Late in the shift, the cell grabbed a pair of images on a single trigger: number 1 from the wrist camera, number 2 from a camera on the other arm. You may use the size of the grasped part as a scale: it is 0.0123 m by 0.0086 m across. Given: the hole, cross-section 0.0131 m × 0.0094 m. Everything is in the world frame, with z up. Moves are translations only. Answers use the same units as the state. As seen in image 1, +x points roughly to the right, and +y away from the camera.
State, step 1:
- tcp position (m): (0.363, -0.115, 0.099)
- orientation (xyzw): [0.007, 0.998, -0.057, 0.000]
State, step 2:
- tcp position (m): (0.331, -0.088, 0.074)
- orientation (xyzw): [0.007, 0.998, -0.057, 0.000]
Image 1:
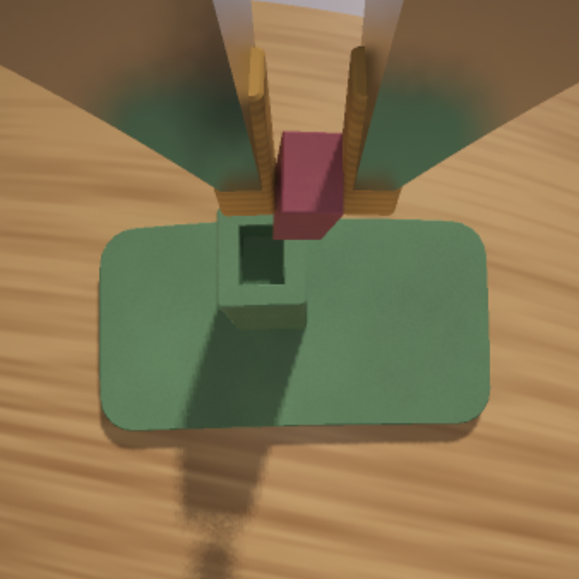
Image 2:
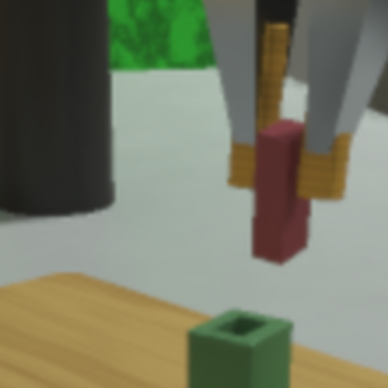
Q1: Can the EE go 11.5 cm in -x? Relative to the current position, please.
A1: (-0.115, 0.000, 0.000)
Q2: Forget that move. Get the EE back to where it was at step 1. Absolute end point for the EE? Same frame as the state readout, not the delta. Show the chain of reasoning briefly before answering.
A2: Now at (0.331, -0.088, 0.074)
Move by (0.032, -0.027, 0.025)
x: 0.331 + 0.032 = 0.363
y: -0.088 - 0.027 = -0.115
z: 0.074 + 0.025 = 0.099
=> (0.363, -0.115, 0.099)
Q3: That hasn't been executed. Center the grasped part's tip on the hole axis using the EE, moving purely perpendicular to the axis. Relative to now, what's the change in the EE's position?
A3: (-0.008, -0.004, 0.000)
